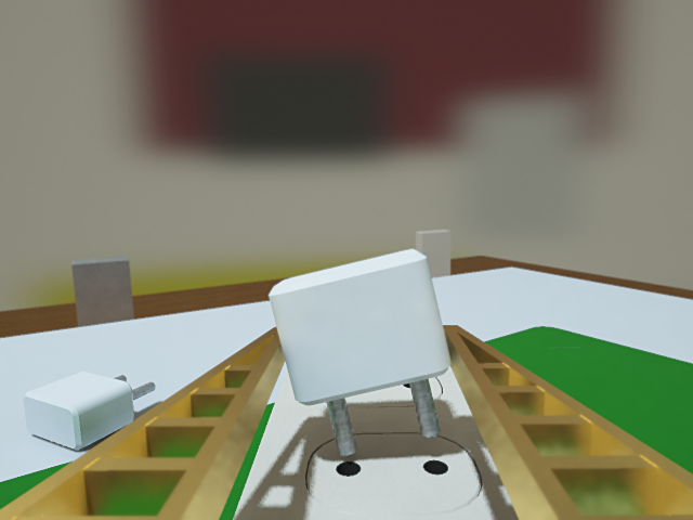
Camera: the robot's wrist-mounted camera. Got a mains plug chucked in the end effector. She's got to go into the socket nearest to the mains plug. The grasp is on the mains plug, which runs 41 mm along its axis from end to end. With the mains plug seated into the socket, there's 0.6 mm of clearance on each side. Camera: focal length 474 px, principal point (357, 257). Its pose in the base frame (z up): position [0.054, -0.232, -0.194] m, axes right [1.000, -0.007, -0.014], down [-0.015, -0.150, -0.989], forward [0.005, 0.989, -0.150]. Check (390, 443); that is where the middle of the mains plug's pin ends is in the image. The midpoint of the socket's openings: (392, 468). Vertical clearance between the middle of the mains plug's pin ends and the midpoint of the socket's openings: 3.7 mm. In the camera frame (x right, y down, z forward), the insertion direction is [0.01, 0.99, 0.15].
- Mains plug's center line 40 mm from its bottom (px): (347, 270)
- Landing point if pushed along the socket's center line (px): (390, 458)
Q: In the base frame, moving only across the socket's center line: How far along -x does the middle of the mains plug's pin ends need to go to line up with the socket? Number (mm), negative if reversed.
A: -0.2
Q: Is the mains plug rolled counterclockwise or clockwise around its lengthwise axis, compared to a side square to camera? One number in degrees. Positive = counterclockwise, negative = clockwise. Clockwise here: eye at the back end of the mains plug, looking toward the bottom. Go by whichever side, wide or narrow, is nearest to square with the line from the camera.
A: -4
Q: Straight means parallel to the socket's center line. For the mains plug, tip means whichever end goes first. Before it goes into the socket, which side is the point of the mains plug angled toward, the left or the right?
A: It's angled toward the right.
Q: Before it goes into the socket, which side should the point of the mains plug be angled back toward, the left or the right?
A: It should be angled back toward the left.
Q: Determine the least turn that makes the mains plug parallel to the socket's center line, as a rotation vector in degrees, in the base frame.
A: [5, 13, 0]
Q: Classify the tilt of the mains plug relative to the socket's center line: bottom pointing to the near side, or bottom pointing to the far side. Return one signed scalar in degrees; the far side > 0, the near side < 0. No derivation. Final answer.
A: -4
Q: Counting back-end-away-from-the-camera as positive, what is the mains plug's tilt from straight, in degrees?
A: 4 degrees
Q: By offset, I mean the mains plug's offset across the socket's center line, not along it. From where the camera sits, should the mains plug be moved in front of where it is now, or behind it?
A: in front
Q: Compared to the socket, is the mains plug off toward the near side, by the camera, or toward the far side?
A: Toward the far side, 3.5 mm.
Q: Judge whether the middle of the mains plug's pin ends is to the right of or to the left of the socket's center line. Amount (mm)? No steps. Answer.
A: Left, 0.4 mm
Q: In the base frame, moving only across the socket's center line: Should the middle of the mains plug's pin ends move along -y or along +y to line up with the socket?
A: -y
